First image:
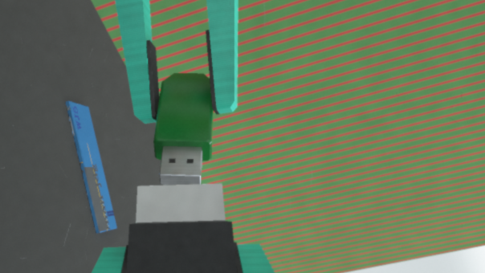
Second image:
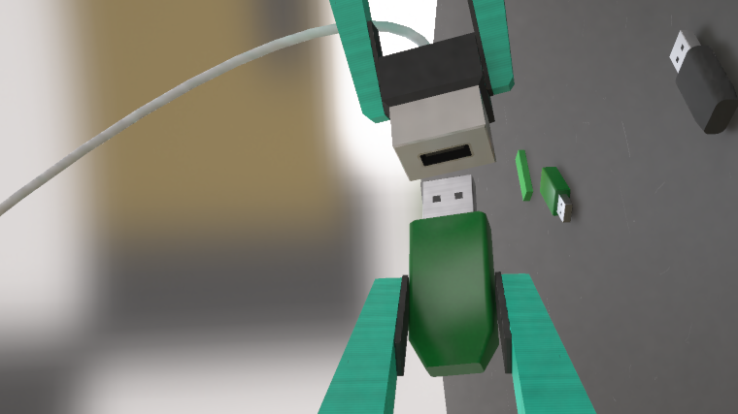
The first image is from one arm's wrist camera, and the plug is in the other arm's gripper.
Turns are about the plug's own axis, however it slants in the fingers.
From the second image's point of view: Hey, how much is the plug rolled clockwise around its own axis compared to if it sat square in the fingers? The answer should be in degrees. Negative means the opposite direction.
-11

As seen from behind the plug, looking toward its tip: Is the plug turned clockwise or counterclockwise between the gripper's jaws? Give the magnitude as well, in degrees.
Counterclockwise, 11 degrees

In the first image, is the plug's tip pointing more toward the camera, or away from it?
Toward
